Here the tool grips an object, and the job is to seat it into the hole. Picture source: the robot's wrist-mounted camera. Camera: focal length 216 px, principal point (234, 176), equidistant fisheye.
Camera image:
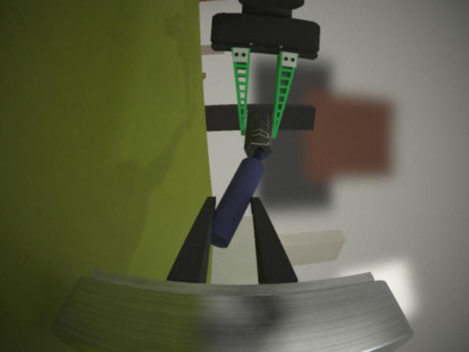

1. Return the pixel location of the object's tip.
(259, 154)

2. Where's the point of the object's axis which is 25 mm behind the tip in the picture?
(251, 170)

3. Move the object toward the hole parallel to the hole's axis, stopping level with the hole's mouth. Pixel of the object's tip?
(259, 138)

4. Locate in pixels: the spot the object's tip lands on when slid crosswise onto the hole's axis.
(258, 167)

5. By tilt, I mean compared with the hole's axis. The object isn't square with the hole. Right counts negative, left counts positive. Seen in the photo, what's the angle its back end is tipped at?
17°

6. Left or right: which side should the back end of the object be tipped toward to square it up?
Right

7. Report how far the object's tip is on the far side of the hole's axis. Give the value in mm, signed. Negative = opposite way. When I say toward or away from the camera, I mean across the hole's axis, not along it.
-18.2

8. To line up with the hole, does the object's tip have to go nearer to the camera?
no
